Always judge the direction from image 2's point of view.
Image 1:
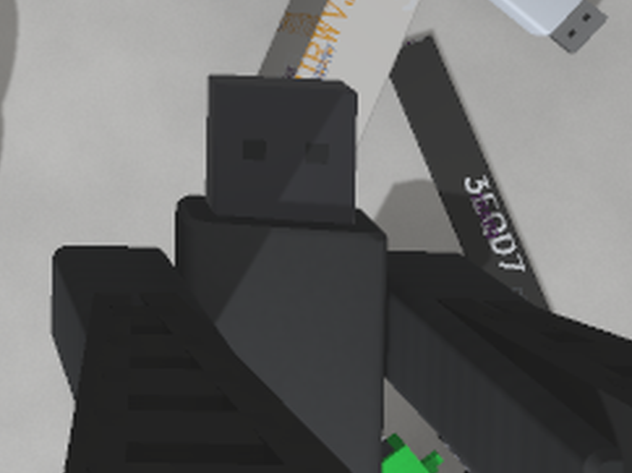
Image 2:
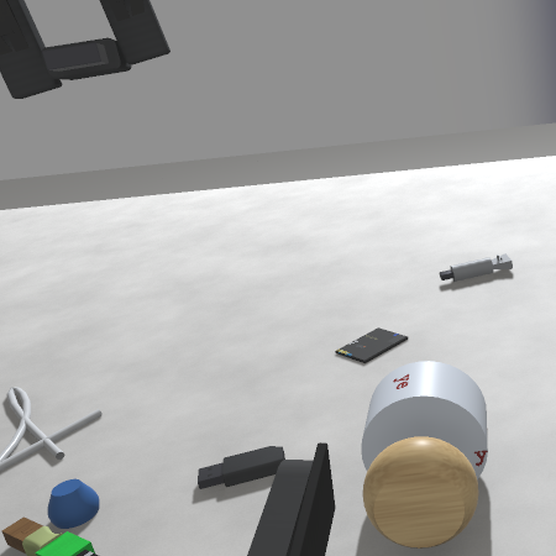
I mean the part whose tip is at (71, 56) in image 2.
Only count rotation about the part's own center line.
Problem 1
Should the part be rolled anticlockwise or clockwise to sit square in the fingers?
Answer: Anticlockwise
